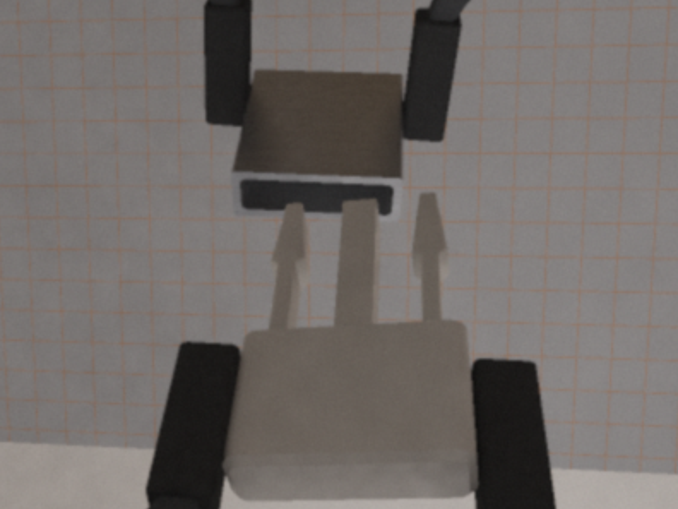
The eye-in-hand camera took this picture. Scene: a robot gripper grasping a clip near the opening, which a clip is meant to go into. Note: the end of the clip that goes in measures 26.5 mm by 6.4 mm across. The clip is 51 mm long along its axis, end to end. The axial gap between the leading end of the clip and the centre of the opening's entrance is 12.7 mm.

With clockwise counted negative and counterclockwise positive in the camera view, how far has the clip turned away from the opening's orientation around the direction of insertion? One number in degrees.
+9°
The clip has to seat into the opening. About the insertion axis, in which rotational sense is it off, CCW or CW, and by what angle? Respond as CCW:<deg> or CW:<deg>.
CCW:9
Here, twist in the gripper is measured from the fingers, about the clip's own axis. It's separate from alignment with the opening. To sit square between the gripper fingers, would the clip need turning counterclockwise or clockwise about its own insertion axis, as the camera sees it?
Clockwise
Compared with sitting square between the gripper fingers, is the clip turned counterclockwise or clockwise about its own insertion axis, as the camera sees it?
Counterclockwise
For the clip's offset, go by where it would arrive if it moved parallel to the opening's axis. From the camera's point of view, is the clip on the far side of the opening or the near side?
The near side
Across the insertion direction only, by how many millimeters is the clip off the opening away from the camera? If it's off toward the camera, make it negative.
-7.5 mm
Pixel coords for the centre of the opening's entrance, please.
(316, 197)
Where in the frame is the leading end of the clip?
(362, 213)
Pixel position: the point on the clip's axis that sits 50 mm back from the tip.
(348, 476)
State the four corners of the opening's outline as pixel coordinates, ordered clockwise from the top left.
(239, 178), (394, 185), (391, 215), (241, 209)
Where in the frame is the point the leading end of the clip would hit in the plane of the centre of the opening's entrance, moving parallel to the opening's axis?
(364, 166)
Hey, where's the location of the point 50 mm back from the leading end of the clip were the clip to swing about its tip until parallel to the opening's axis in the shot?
(348, 476)
